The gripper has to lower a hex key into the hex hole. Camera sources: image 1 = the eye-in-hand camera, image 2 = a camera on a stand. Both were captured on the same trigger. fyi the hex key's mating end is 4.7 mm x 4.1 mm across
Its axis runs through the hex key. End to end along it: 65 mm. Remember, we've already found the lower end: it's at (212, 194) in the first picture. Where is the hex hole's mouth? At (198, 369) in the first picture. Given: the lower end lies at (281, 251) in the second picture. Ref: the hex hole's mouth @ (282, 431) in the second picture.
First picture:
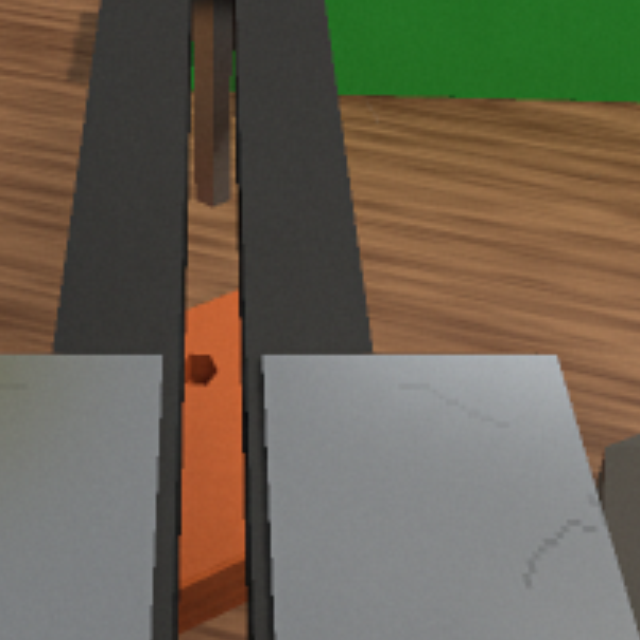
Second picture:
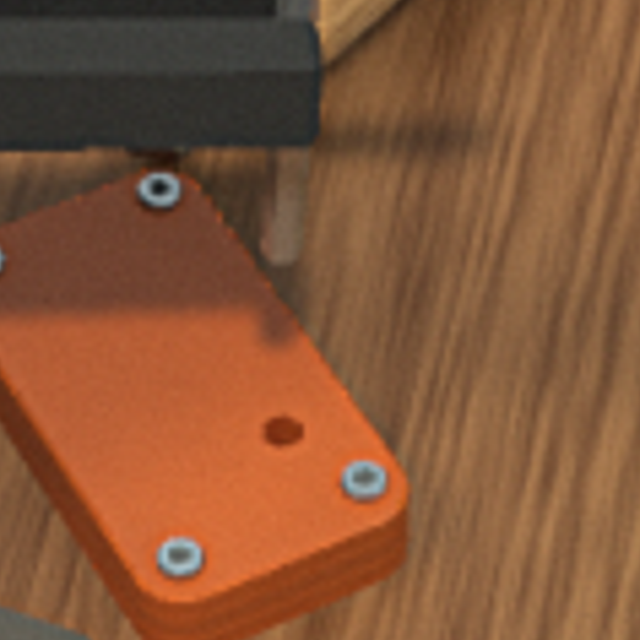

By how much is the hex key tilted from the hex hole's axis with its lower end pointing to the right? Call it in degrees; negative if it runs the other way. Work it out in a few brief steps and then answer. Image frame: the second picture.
Lower end at (281, 251)
30 mm back along its center line: (294, 64)
If it were straight, that would be at (277, 63)
The difference has a component of 16.4 px to the right
At about 9.25 px/mm, that's 16.4 / 9.25 = 1.8 mm
Its top leans asin(1.8 / 30) = 3° that way, so its lower end points to the left
=> -3
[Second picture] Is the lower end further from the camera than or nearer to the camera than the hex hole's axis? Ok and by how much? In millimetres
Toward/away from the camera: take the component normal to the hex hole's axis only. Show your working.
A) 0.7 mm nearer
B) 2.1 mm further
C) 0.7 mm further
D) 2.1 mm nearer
The second picture: lower end at (281, 251), hex hole at (282, 431)
The first picture: lower end at (212, 194), hex hole at (198, 369)
Let g be the gap along the axis, d the offset away from the second picture's camera, and s the offset to the right in the second picture
s ≈ 0.3 mm
In the second picture it looks 20.4 mm out along the axis: 0.65 g + 0.76 d = 20.4
In the first picture it looks 2.1 mm across the axis (right is positive): -1.0 d + 0.06 s = 2.1
Solving: g = 33.8 mm, d = -2.1 mm
=> D
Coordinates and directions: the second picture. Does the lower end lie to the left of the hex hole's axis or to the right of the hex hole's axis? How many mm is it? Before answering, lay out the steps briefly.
Lower end at (281, 251), hex hole at (282, 431)
Gap along the axis ≈ 34.1 mm
Pushed straight in, it lands at (285, 445)
Its miss has a component of 2.7 px to the right
Scale that way ≈ 8.43 px/mm
Offset = 2.7 / 8.43 = 0.3 mm
=> Right, 0.3 mm
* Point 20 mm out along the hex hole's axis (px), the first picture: (196, 273)
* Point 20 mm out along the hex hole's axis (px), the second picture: (280, 319)
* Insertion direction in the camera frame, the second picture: [-0.01, 0.64, 0.77]
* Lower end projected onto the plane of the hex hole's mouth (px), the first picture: (214, 368)
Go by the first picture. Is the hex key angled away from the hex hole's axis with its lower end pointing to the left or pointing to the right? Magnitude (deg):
0 deg
